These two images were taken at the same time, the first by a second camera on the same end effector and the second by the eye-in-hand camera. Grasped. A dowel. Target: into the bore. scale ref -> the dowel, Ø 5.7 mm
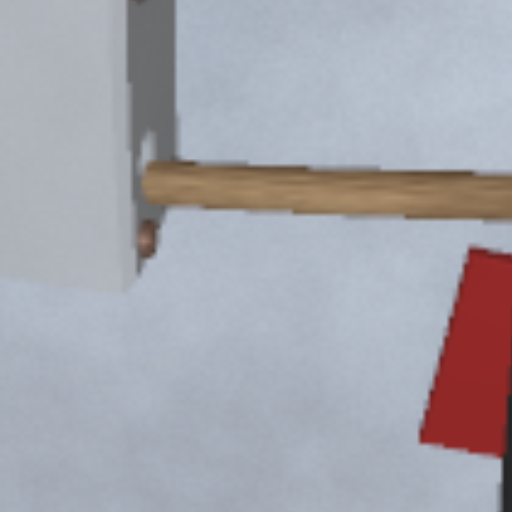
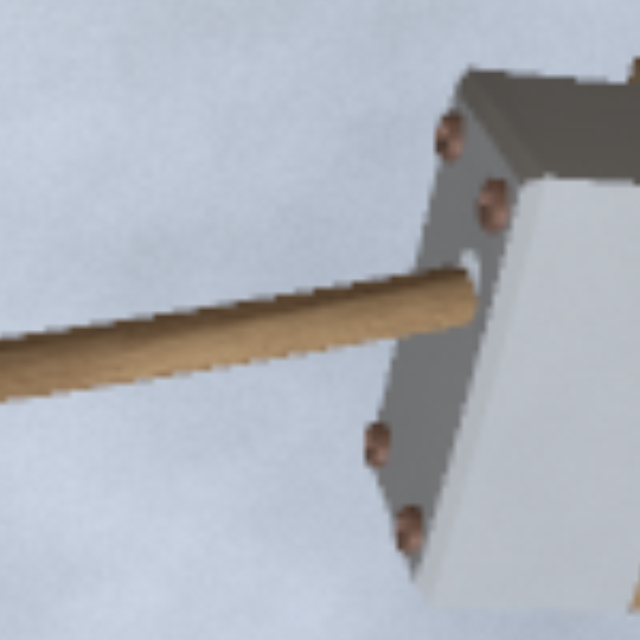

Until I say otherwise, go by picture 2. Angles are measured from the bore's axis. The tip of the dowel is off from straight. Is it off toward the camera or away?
away
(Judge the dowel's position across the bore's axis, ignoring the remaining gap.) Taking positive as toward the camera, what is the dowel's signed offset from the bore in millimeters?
+4 mm
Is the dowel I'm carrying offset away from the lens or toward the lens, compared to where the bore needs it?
It's offset toward the lens.
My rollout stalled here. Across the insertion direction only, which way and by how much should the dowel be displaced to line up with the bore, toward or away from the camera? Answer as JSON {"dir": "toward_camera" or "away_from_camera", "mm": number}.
{"dir": "away_from_camera", "mm": 4}
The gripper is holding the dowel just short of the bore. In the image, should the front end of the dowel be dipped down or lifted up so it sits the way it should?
down
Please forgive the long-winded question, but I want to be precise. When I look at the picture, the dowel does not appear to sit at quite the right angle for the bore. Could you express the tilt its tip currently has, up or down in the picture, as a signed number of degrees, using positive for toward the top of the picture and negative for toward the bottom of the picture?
+13°
